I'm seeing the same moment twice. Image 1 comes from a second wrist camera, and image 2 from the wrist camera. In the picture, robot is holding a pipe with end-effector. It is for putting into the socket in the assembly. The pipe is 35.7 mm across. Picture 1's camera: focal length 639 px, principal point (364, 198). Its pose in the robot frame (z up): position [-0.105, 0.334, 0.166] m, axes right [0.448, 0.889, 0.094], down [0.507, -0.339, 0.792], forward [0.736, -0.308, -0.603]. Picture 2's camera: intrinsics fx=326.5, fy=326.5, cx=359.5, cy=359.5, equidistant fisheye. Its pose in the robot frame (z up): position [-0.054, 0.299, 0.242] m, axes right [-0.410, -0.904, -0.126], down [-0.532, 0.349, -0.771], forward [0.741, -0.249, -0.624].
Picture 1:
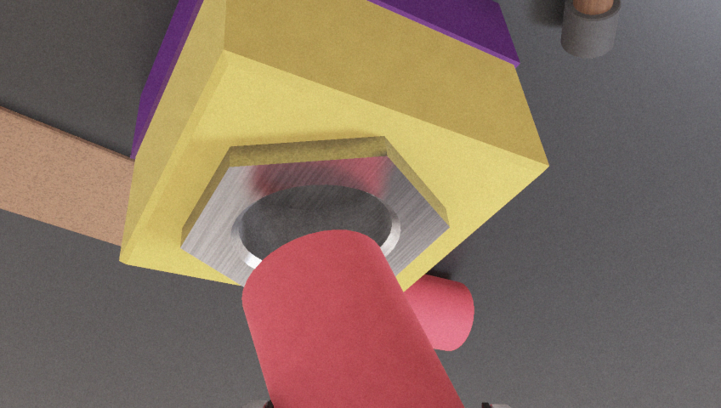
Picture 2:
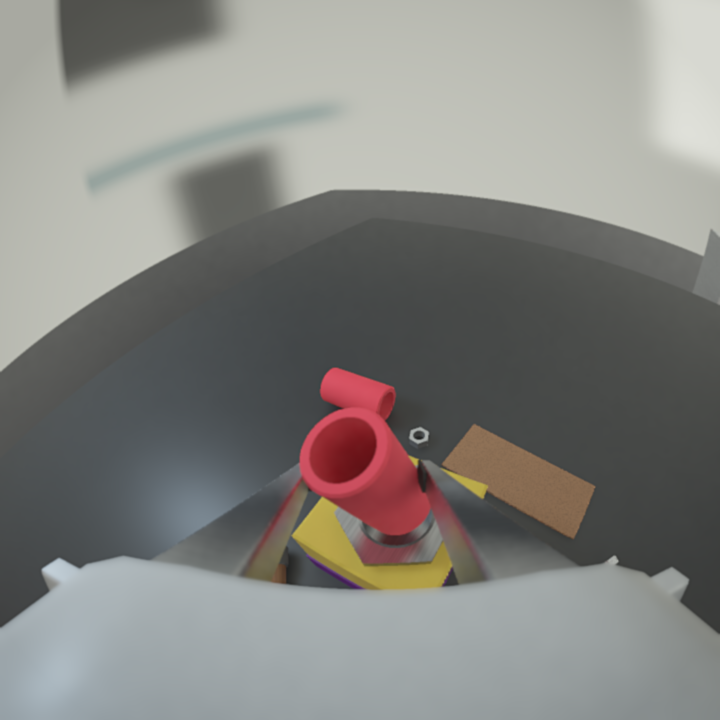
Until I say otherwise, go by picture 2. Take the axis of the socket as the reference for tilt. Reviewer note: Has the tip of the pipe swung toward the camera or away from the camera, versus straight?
The tip has swung 7° away from the camera.
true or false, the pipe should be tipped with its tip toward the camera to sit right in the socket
true
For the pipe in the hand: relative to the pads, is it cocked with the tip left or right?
right
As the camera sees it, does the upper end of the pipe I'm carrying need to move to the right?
Yes
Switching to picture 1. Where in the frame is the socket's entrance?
(316, 237)
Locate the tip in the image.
(315, 283)
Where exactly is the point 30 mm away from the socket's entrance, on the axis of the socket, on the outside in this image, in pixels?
(323, 347)
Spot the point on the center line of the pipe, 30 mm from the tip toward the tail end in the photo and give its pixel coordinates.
(359, 390)
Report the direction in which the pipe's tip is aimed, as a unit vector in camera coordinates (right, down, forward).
[-0.36, -0.65, 0.67]
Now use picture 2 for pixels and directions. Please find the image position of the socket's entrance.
(396, 511)
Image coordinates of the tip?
(397, 501)
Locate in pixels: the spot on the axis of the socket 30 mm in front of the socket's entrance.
(394, 485)
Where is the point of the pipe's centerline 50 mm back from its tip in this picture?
(358, 465)
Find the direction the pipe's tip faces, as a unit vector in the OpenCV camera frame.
[0.39, 0.63, 0.67]
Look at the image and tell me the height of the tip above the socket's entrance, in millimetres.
13.6 mm
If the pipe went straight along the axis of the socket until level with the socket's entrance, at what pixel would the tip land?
(398, 512)
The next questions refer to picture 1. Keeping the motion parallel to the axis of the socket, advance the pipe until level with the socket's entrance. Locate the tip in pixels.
(312, 236)
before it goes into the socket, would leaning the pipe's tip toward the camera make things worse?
no
